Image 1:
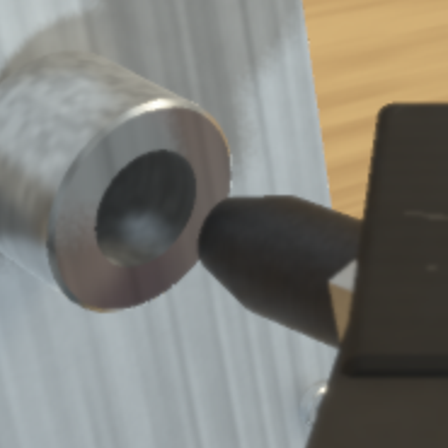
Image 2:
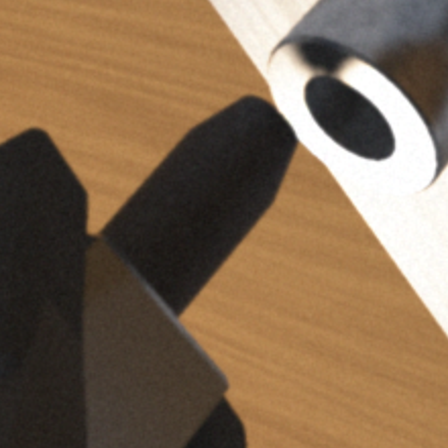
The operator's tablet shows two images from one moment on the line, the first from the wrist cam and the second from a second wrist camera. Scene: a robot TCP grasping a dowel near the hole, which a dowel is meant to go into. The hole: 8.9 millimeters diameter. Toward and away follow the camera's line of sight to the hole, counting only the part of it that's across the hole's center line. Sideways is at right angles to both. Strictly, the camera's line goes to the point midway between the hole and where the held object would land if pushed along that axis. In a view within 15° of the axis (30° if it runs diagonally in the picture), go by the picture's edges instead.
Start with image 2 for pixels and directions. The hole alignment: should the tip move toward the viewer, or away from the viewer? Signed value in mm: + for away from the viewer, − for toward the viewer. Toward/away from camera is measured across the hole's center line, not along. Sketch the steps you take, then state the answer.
Image 2: tip at (270, 120), hole at (348, 119)
Image 1: tip at (226, 234), hole at (147, 208)
Let g be the gap along the axis, d the offset away from image 2's camera, and s the offset to the right in image 2
s ≈ -4.5 mm
In image 2 it looks 4.1 mm out along the axis: 0.86 g + 0.52 d + 0.01 s = 4.1
In image 1 it looks -1.3 mm across the axis (down is positive): -0.98 d - 0.19 s = -1.3
Solving: g = 3.5 mm, d = 2.2 mm
Answer: -2.2
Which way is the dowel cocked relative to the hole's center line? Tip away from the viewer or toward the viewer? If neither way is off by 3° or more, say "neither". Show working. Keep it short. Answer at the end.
Tip at (270, 120)
20 mm back along its center line: (106, 311)
If it were straight, that would be at (108, 301)
The difference has a component of 10.2 px away from the viewer
At about 4.74 px/mm, that's 10.2 / 4.74 = 2.2 mm
Its tail end leans asin(2.2 / 20) = 6° that way, so its tip points toward the viewer
Answer: toward
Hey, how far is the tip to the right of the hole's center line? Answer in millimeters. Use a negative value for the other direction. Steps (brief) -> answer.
Tip at (270, 120), hole at (348, 119)
Gap along the axis ≈ 3.6 mm
Pushed straight in, it lands at (296, 91)
Its miss has a component of 57.7 px to the left
Scale that way ≈ 12.79 px/mm
Offset = 57.7 / 12.79 = 4.5 mm
Answer: -4.5
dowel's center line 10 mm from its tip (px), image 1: (325, 273)
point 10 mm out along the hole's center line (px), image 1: (234, 260)
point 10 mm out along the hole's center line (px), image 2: (274, 205)
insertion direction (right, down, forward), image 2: [0.64, -0.57, 0.52]
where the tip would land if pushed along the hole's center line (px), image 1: (196, 216)
